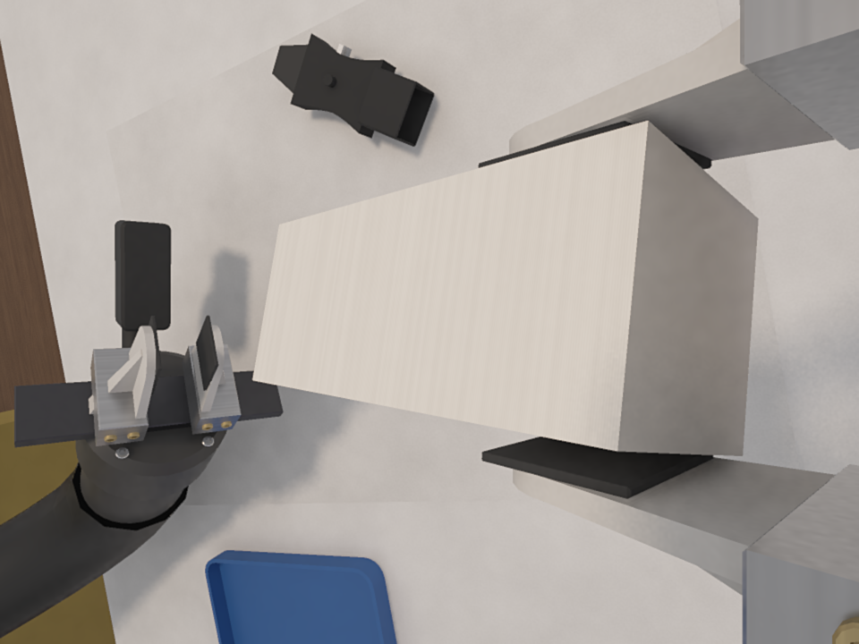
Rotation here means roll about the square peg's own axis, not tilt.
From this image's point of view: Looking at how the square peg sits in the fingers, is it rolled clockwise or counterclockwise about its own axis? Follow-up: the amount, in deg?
Clockwise, 11.3°

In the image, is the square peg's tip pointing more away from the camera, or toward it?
Away

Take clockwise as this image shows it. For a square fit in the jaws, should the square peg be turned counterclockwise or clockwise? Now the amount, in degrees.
Counterclockwise, 11.3°

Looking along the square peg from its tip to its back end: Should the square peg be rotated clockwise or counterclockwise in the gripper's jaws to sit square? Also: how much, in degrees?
Clockwise, 11.3°
